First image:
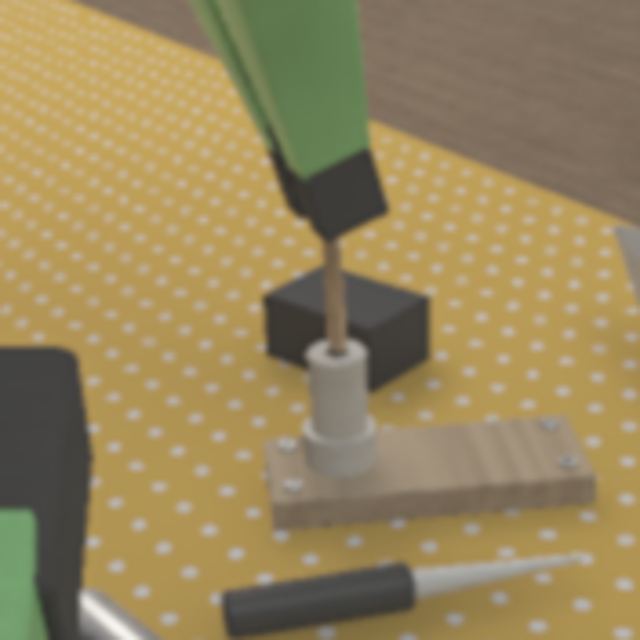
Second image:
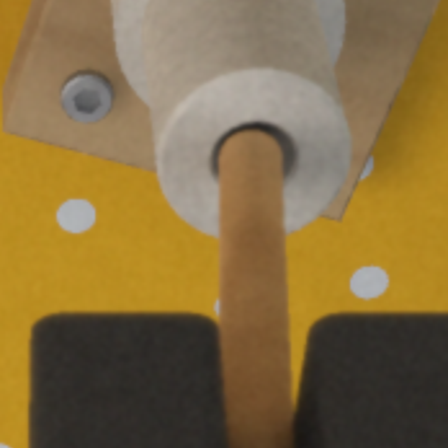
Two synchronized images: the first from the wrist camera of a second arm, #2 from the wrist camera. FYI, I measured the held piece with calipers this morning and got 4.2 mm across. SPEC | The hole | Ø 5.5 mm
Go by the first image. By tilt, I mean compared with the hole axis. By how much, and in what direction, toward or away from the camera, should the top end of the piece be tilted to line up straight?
4° toward the camera

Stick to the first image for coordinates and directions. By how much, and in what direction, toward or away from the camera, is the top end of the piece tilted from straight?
4° away from the camera

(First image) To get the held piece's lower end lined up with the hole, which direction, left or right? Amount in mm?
0.4 mm left

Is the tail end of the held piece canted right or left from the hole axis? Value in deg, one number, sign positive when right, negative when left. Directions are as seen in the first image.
-1

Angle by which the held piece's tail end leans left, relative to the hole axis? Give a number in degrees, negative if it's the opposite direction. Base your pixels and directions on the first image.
+1

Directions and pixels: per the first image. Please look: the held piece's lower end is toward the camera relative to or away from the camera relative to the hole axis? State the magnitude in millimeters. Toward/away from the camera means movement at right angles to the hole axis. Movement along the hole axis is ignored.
0.5 mm away

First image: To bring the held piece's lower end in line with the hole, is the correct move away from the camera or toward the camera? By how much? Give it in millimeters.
0.5 mm toward
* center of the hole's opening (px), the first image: [336, 351]
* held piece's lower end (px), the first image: [337, 349]
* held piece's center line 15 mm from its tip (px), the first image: [334, 288]
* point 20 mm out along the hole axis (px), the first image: [333, 271]
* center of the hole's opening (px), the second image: [254, 160]
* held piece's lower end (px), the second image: [250, 156]
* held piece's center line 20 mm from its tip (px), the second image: [254, 316]
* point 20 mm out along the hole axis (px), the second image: [284, 322]
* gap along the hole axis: 0.3 mm
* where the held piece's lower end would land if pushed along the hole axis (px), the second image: [250, 153]
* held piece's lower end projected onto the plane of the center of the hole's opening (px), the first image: [338, 350]

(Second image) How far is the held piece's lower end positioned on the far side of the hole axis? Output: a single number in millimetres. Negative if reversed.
-0.6

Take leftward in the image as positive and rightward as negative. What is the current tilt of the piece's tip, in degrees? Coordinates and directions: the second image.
-4°

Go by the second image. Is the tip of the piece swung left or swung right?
It's swung right.

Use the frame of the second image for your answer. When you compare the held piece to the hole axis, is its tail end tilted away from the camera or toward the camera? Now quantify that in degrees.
1° toward

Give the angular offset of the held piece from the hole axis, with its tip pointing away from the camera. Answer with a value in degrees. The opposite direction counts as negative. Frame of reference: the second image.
+1
